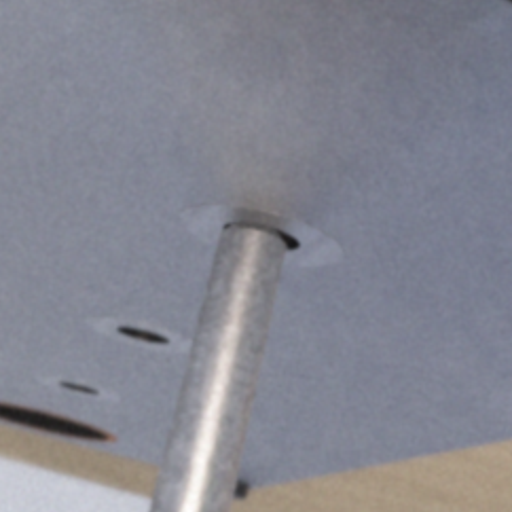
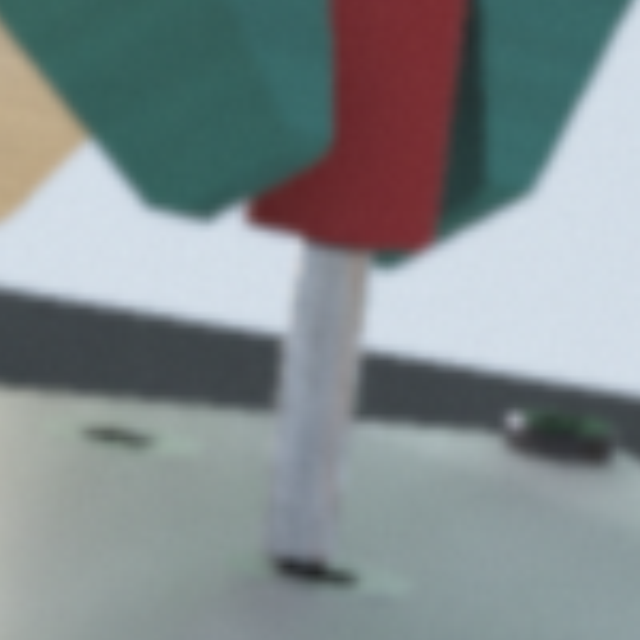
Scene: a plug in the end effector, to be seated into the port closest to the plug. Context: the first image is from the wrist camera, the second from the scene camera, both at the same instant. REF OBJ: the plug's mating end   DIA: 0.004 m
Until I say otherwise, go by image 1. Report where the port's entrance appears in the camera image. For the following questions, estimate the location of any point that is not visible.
(262, 236)

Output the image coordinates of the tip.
(255, 230)

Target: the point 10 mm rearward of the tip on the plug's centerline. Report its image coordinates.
(210, 422)

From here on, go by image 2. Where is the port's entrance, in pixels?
(316, 575)

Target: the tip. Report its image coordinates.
(295, 564)

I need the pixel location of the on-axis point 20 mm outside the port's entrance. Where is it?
(362, 210)

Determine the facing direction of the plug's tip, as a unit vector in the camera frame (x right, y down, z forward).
[-0.12, 0.99, 0.02]

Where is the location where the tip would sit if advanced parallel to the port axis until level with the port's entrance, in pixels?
(295, 568)

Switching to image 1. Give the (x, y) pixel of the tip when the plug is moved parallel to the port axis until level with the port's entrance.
(256, 226)

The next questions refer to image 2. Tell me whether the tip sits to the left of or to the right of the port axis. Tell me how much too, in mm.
Left, 1.2 mm

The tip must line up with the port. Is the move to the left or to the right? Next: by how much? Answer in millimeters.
Right, 1.2 mm

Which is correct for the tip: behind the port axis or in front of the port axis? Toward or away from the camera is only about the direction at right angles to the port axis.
Behind

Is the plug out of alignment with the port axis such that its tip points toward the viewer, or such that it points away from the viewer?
Toward

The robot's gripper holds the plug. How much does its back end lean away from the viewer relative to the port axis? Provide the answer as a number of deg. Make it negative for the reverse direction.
+2

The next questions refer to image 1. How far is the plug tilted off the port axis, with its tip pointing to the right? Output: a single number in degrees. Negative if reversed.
-1

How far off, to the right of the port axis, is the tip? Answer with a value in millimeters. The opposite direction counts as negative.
-0.5

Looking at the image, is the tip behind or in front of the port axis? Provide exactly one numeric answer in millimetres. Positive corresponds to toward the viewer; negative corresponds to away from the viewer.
+1.6

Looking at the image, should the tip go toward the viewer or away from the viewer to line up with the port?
Away
